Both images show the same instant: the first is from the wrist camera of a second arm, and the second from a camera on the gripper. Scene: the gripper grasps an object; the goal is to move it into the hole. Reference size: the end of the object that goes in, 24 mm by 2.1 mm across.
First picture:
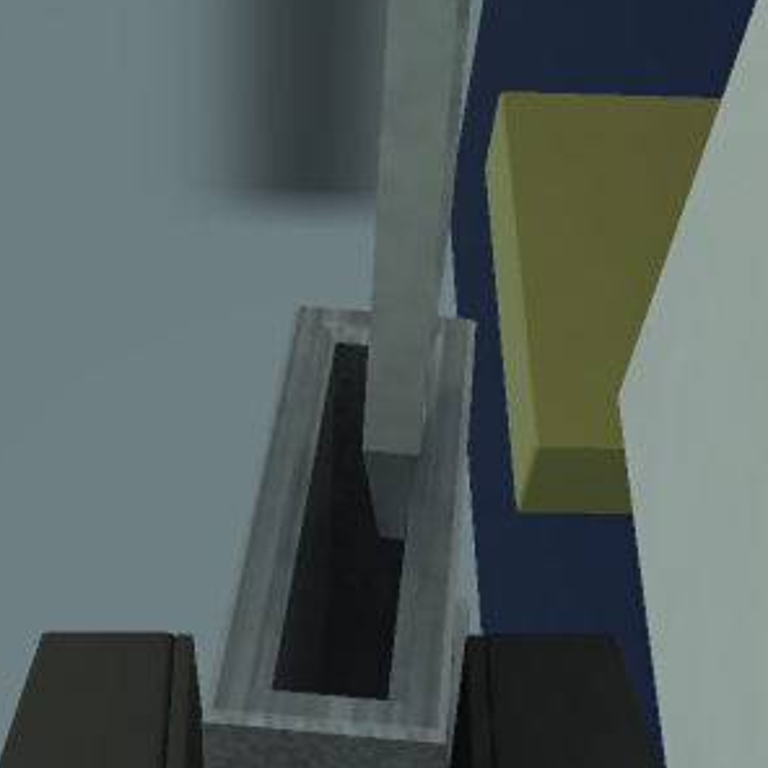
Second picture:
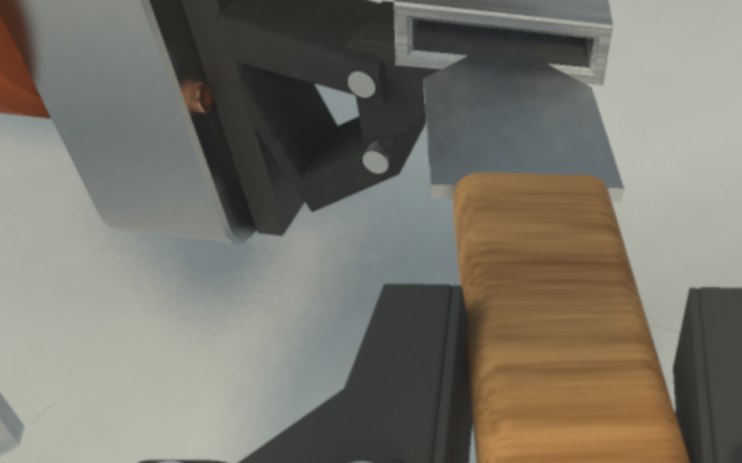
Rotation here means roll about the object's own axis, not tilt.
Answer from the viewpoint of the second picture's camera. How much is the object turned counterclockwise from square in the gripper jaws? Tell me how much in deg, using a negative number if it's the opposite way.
-8
